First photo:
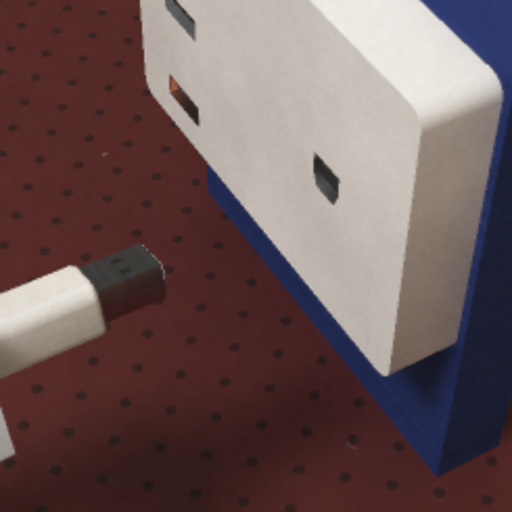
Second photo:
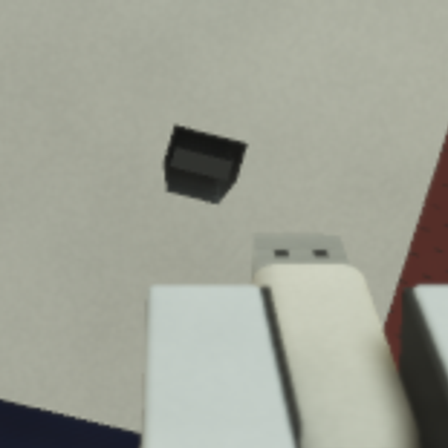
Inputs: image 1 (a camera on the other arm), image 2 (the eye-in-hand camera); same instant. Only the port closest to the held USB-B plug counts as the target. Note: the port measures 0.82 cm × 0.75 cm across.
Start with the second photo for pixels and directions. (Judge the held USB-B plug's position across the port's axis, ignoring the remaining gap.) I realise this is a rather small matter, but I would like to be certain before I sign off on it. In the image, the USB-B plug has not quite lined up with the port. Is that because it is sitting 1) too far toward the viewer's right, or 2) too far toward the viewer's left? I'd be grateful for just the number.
1
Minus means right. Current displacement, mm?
-6.7 mm
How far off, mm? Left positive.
-6.7 mm
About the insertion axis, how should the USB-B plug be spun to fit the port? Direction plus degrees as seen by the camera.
CW 14.6°
